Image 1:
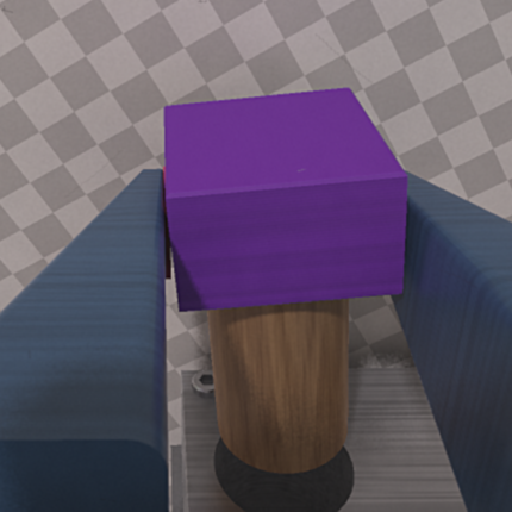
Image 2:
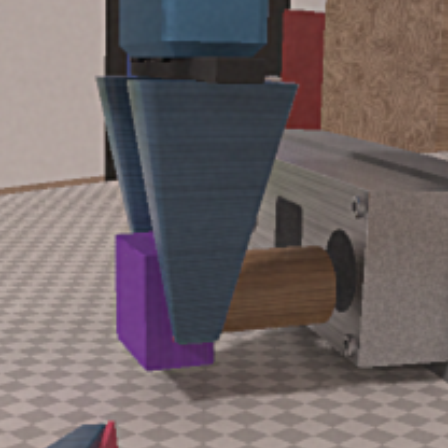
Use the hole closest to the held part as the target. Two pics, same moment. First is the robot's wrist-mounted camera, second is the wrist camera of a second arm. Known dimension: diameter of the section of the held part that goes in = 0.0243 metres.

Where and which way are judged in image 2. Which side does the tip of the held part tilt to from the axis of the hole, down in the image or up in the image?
Up

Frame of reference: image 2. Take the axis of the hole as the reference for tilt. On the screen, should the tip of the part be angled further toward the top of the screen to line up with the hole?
No

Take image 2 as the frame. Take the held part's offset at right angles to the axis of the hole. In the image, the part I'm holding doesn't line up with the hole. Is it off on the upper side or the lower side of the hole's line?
lower

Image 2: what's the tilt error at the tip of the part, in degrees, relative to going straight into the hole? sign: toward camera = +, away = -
-4.6°

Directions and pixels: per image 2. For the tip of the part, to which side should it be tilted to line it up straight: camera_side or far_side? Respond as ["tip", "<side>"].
["tip", "camera_side"]

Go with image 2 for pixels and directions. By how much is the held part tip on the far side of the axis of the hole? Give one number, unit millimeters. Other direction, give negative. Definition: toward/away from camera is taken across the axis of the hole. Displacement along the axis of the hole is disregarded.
1.1

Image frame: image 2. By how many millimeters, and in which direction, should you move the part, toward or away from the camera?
1.1 mm toward the camera
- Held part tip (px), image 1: (281, 420)
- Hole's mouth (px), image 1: (283, 463)
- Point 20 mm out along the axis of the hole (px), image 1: (289, 384)
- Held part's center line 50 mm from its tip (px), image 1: (271, 192)
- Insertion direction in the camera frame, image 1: [0.03, 0.89, 0.45]
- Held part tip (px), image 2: (318, 284)
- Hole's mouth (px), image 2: (339, 270)
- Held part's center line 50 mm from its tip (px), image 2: (163, 297)
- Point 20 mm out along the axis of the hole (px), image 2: (278, 273)
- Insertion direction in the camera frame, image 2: [0.95, -0.08, 0.31]
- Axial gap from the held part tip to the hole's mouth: 6.8 mm
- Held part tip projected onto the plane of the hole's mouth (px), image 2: (339, 283)
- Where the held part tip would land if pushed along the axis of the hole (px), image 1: (279, 446)
